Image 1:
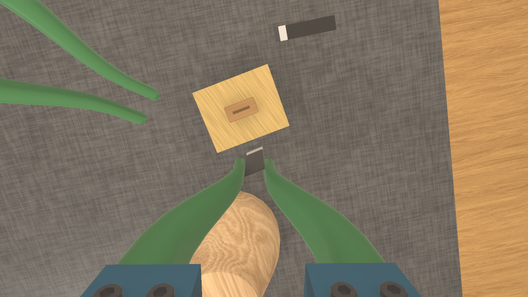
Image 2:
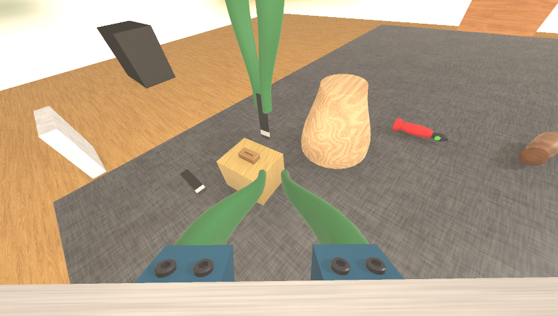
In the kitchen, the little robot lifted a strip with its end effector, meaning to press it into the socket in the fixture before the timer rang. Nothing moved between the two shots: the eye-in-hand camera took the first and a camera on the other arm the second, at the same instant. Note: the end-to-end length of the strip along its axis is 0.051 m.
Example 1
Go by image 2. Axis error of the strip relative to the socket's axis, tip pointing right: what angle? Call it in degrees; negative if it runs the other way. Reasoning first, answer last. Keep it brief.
Tip at (265, 138)
30 mm back along its center line: (263, 114)
If it were straight, that would be at (261, 114)
The difference has a component of 1.5 px right
At about 1.0 px/mm, that's 1.5 / 1.0 = 1.5 mm
Its tail end leans asin(1.5 / 30) = 3° that way, so its tip points left
Final answer: -3

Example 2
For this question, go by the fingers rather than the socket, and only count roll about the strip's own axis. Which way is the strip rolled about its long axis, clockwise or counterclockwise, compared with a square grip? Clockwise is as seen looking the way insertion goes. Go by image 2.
Counterclockwise

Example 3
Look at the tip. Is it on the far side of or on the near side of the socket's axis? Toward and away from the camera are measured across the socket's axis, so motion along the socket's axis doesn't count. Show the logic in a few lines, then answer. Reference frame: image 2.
Tip at (265, 138), socket at (248, 153)
Gap along the axis ≈ 0.3 mm
Pushed straight in, it lands at (265, 138)
Its miss has a component of 11.1 px to the far side
Scale that way ≈ 0.6 px/mm
Offset = 11.1 / 0.6 = 18.5 mm
Final answer: Far side

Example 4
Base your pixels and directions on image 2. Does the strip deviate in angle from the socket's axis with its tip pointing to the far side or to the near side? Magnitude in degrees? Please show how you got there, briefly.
If it were straight, the strip would be seen about 51° from end-on
It's seen about 53° from end-on
Its tail end leans 53 - 51 = 2° to the far side, so its tip points to the near side
Final answer: Near side, 2°

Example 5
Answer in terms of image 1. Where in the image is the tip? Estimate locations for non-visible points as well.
(254, 148)

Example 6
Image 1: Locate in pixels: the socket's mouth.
(241, 110)

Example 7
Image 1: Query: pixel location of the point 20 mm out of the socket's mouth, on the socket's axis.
(239, 111)

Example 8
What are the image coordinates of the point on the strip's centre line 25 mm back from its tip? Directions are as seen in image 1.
(254, 158)

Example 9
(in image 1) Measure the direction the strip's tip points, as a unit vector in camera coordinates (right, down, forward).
[-0.03, -0.24, 0.97]

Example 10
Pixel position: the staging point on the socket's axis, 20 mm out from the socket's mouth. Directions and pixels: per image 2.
(244, 138)

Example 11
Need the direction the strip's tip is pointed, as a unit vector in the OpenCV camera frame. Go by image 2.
[0.03, 0.71, 0.71]

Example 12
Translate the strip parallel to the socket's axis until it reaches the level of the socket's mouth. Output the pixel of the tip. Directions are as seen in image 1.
(254, 148)

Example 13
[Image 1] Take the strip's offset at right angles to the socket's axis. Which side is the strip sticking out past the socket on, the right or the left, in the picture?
right

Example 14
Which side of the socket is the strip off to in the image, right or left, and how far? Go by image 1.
Right, 8.9 mm
